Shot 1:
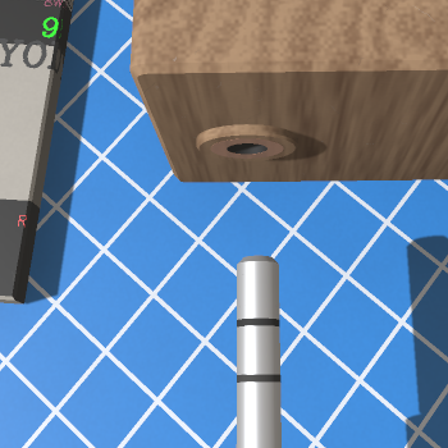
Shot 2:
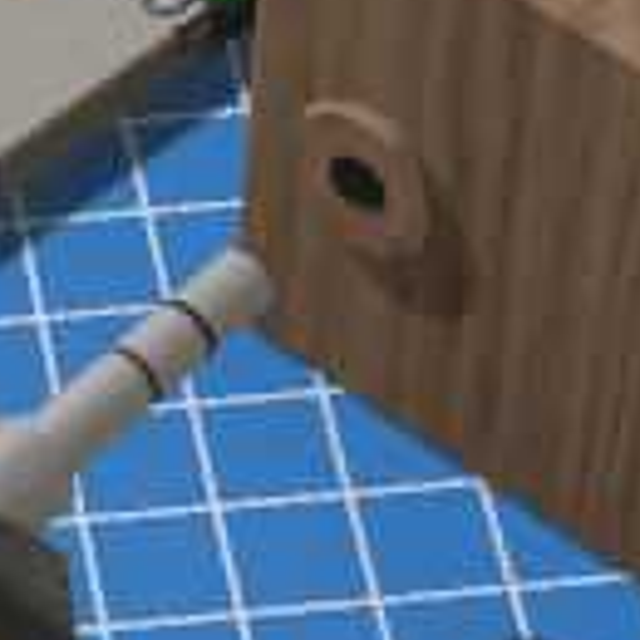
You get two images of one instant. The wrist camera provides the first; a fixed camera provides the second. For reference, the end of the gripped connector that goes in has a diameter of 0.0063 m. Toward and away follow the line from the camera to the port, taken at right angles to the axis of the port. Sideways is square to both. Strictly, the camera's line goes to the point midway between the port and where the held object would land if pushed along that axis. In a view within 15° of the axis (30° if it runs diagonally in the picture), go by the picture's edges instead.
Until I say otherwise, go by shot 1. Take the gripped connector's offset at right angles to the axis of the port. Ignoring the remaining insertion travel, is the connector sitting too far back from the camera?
No.

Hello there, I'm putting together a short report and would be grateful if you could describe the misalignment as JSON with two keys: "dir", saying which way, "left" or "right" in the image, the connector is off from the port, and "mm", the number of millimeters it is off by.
{"dir": "right", "mm": 1.6}

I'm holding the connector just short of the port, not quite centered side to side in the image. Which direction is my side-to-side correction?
Leftward.

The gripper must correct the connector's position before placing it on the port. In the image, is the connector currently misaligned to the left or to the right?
To the right
